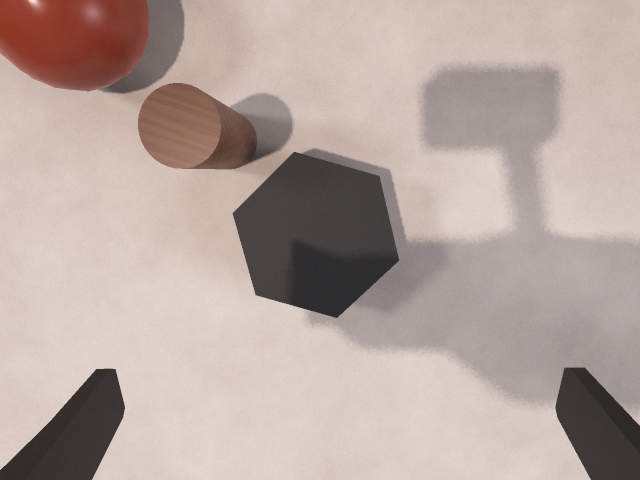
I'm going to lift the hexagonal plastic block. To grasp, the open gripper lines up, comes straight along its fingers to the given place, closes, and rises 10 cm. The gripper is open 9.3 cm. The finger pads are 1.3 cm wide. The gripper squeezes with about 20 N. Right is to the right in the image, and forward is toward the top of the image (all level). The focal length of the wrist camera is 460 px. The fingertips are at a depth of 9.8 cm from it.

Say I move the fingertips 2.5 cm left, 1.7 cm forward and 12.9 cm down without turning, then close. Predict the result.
A finger hits the hexagonal plastic block on the way in.

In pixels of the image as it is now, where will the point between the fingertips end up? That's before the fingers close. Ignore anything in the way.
[284, 231]
